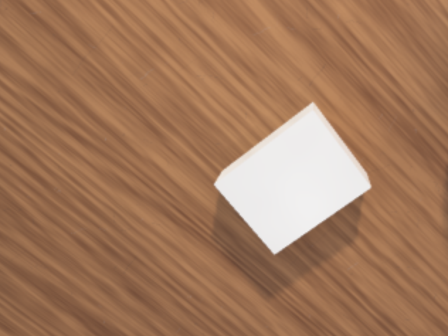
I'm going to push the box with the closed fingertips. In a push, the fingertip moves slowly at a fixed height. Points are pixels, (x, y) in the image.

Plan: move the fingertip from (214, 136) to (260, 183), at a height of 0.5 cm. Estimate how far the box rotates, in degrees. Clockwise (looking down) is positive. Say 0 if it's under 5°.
-25
